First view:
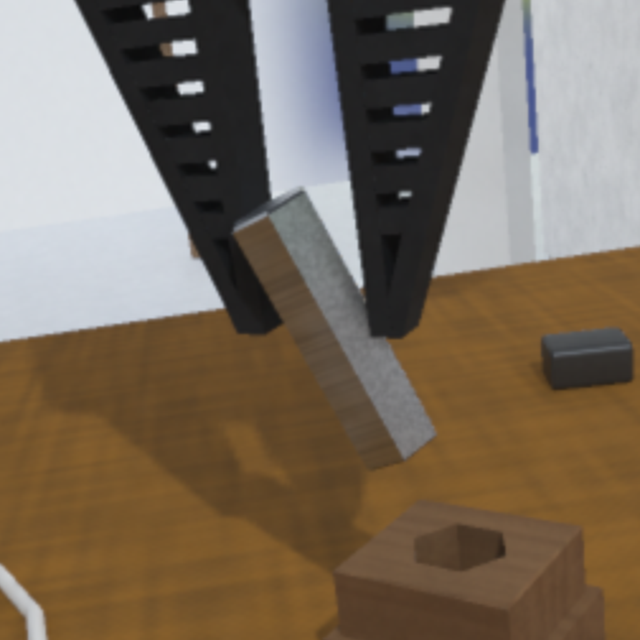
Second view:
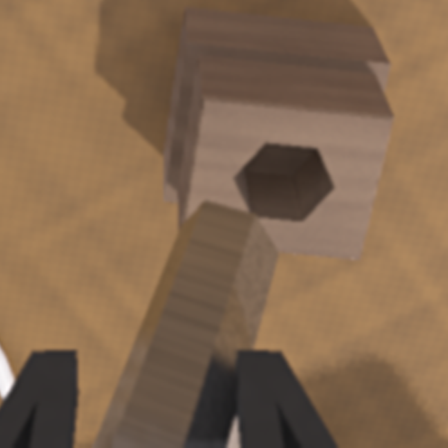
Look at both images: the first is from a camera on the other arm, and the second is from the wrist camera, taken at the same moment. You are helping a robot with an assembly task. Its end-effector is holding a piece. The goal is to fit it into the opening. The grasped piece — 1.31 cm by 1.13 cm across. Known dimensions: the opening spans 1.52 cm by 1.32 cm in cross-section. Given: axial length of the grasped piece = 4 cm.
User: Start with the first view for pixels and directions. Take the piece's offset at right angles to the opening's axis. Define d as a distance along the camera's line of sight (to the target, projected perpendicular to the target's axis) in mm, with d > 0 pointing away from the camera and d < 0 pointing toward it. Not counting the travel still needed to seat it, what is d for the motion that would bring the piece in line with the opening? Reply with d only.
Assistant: -6.6
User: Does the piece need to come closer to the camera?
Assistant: Yes.
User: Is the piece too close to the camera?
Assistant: No.
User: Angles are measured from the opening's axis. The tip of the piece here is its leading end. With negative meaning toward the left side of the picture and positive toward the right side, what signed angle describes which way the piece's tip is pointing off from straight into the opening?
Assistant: +22°
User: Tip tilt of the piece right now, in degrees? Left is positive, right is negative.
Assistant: -22°
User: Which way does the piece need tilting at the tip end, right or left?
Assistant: Left
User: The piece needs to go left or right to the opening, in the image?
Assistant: Right
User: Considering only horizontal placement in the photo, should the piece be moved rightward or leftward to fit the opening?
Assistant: It should be moved rightward.
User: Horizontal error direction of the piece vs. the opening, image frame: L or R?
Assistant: L
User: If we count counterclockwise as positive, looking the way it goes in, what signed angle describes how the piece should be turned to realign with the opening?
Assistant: -7°
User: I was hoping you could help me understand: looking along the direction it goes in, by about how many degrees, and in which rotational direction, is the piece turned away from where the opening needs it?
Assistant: 7° counterclockwise
